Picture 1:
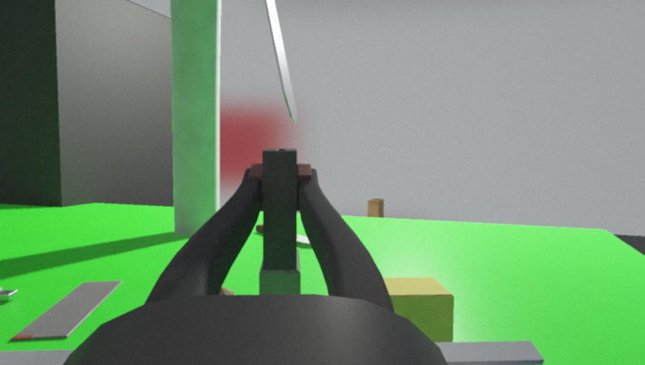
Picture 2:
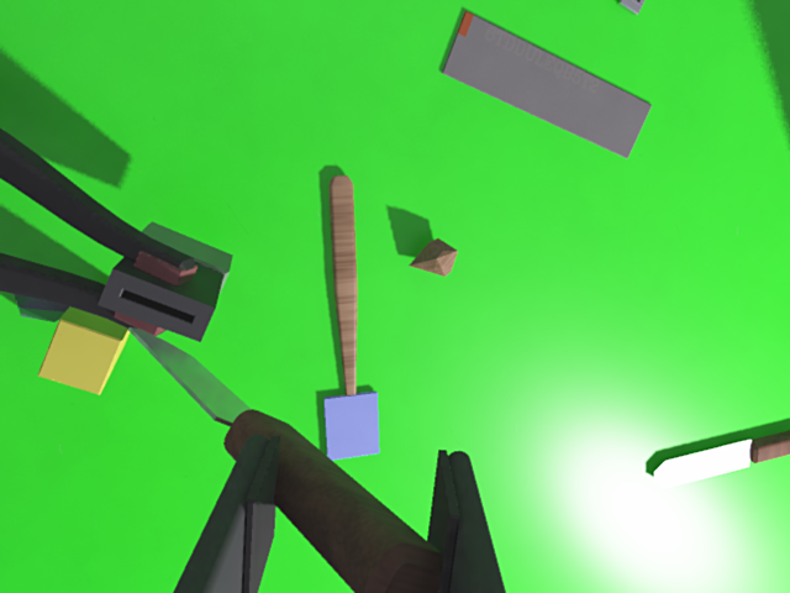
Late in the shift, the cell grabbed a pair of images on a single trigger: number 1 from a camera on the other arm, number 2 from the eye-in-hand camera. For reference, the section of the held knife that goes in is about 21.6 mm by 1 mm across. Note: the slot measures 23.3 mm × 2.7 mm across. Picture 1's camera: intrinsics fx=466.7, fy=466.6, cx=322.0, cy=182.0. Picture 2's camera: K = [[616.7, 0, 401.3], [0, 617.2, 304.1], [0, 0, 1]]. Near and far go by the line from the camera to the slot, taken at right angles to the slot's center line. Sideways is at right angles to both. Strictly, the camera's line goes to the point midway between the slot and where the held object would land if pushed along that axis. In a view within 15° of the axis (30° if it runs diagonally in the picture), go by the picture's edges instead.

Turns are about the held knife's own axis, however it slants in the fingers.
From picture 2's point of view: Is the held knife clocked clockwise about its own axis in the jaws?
Yes
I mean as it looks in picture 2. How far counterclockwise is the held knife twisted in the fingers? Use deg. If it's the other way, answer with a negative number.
-31
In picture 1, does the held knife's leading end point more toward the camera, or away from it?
Toward
